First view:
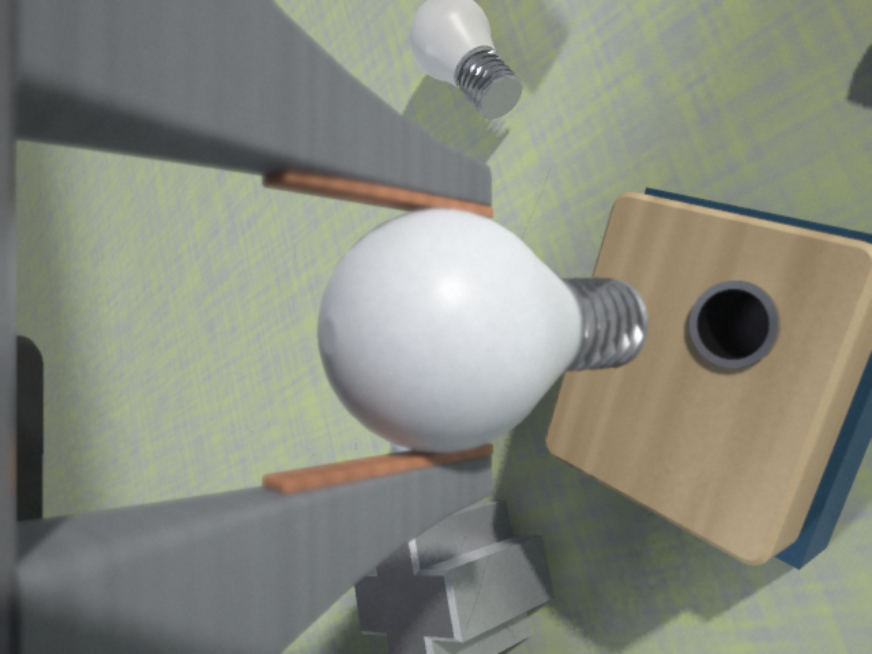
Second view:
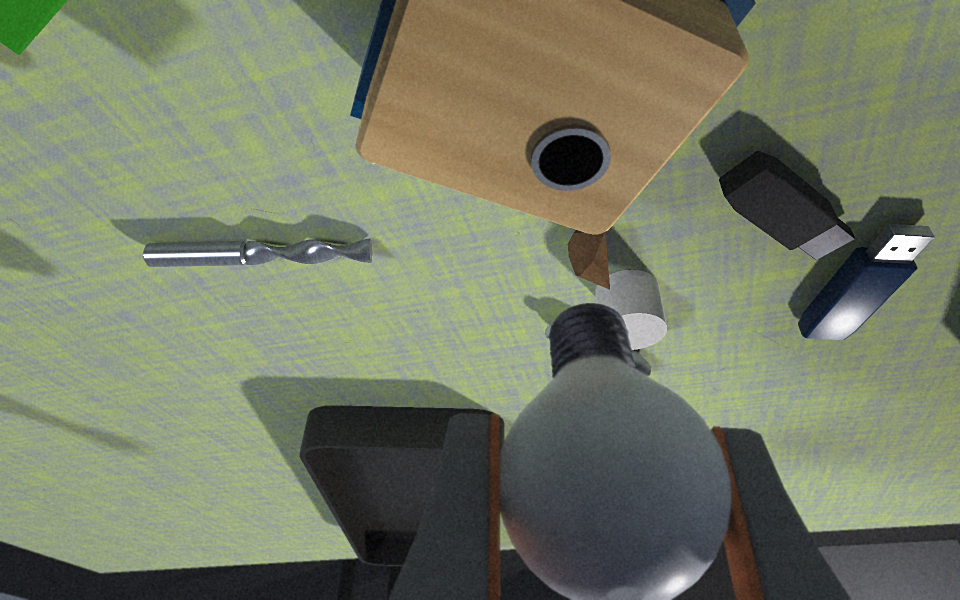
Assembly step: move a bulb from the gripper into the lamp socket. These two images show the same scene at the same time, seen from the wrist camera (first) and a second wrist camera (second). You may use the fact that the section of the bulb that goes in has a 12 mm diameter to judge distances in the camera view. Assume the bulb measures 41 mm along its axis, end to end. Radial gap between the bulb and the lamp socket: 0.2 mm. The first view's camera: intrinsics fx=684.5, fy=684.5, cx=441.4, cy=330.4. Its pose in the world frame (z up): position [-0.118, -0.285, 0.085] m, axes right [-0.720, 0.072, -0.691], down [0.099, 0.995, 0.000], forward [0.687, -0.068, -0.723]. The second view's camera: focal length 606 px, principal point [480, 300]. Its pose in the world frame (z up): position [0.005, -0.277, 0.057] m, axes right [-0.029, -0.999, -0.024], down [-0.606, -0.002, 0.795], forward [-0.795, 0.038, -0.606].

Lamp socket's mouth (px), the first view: [731, 324]
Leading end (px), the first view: [615, 322]
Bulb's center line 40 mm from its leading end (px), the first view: [334, 335]
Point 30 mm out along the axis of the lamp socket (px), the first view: [650, 322]
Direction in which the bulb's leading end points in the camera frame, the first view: [0.85, -0.04, 0.53]
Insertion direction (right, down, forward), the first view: [0.69, 0.00, 0.72]
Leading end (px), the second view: [587, 330]
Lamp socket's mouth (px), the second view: [570, 161]
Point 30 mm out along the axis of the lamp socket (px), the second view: [582, 281]
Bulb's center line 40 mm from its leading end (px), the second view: [624, 589]
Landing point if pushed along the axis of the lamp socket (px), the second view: [570, 161]
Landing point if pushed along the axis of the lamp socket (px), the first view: [731, 324]
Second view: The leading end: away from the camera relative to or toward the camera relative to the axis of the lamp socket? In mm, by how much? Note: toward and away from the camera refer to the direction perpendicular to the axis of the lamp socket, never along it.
0 mm
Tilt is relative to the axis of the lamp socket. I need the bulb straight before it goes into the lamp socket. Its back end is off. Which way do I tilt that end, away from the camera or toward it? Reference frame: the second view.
Away from the camera.
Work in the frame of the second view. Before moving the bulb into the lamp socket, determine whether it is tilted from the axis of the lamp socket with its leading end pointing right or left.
Left
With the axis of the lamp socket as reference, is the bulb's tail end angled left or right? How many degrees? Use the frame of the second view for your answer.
Right, 2 deg
